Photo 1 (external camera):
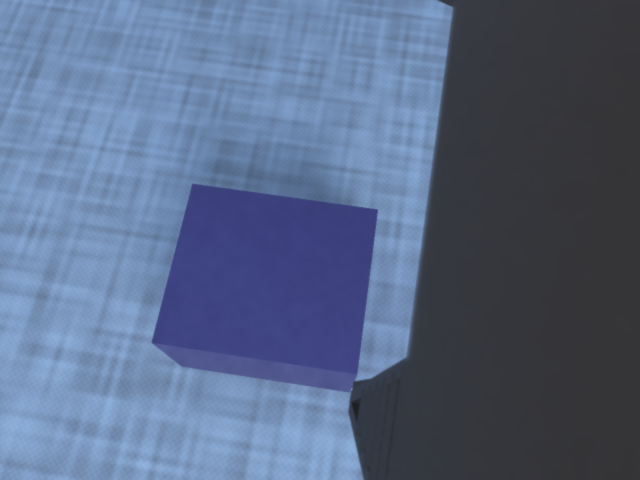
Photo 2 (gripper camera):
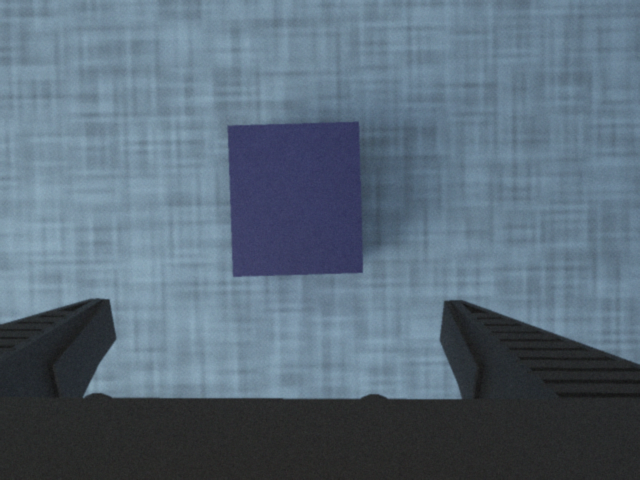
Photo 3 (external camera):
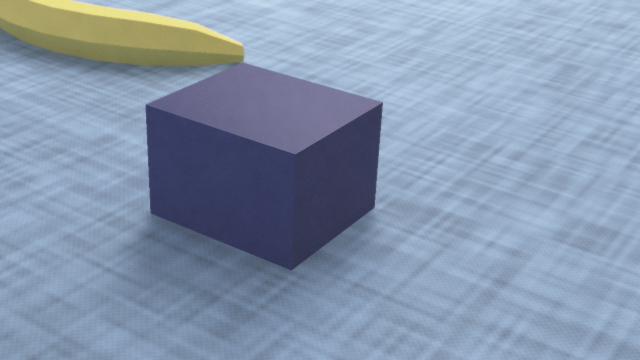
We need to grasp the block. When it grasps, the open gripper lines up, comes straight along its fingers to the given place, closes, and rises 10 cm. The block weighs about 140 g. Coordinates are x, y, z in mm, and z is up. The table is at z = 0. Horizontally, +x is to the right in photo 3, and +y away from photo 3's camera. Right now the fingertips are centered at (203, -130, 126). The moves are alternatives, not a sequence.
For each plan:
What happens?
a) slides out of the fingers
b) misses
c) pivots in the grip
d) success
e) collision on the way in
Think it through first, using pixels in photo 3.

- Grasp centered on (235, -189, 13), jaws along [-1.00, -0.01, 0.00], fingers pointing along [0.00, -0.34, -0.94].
Open fingertips: (147, 227) and (393, 235)
Their height above the table: 13 mm
Way in: clear.
The fingers overlap it by 35 mm from their tips.
They meet a corner or a slope.
That's too steep for friction to hold.
Answer: a

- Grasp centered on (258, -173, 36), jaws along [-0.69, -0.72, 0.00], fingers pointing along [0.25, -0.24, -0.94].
Open fingertips: (252, 189) and (417, 119)
Their height above the table: 36 mm
Way in: clear.
The fingers overlap it by 10 mm from their tips.
Width at the pads: 55 mm
Once gripped, the pads press on it about 5° from head-on.
Weight: about 140 g
Center of mass: (265, 158)
The pads can hold that.
Answer: d

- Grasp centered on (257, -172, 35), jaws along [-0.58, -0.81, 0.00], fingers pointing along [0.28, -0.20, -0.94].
Open fingertips: (263, 198) and (401, 117)
Their height above the table: 35 mm
Way in: clear.
The fingers overlap it by 12 mm from their tips.
Width at the pads: 54 mm
Once gripped, the pads press on it head-on.
Weight: about 140 g
Center of mass: (265, 158)
The pads can hold that.
Answer: d
